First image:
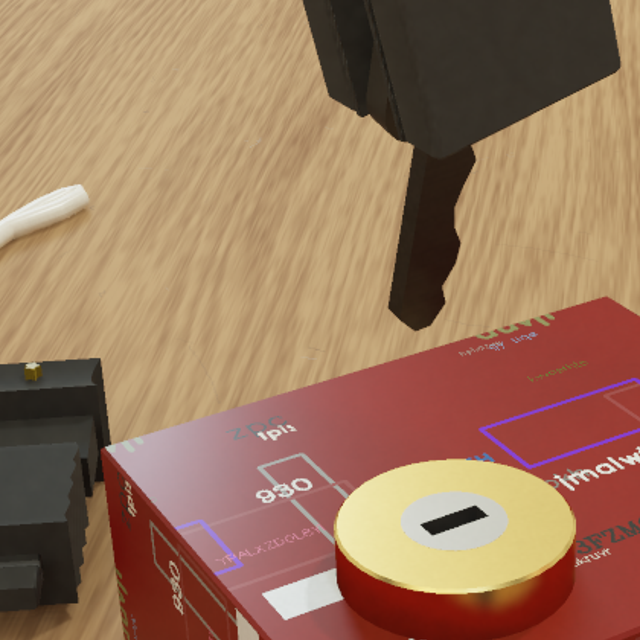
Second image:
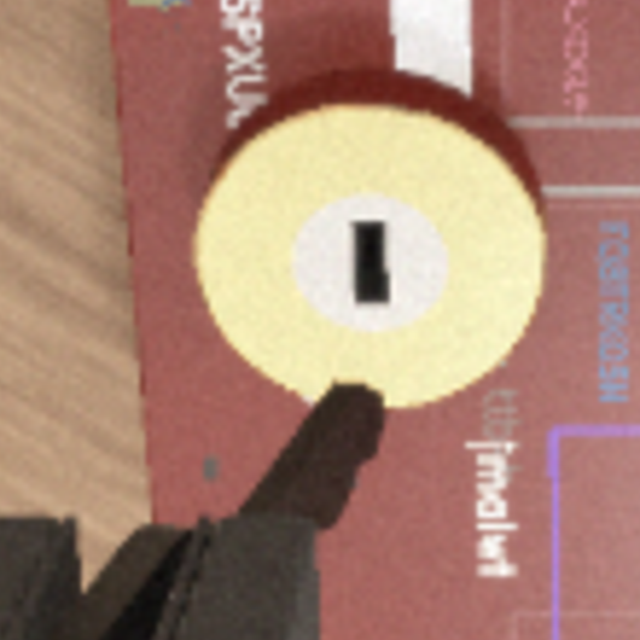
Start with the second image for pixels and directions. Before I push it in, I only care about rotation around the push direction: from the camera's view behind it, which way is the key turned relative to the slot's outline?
Counterclockwise
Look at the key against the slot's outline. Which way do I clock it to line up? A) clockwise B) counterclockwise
A
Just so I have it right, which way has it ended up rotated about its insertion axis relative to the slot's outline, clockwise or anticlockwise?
Anticlockwise
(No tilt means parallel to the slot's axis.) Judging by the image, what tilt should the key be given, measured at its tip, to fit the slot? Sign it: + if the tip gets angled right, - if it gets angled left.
-17°
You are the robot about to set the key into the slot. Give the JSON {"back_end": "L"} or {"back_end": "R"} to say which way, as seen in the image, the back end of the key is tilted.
{"back_end": "L"}
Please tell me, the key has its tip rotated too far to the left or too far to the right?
Too far to the right.
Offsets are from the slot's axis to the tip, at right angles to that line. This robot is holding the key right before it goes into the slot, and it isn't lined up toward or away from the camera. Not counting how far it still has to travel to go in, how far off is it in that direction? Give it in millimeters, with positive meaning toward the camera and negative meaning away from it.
+4 mm
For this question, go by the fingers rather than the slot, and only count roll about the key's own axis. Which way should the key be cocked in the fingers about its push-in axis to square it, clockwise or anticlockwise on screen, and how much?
clockwise, 6°
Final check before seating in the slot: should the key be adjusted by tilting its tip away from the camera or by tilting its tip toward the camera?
It should be adjusted by tilting its tip 3° away from the camera.
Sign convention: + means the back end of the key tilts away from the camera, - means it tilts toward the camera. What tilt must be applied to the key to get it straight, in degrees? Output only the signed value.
-3
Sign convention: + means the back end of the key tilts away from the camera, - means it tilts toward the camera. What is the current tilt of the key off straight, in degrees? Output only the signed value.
+3
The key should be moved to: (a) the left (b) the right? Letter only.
a
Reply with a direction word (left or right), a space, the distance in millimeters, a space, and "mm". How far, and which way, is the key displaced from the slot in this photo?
right 2 mm
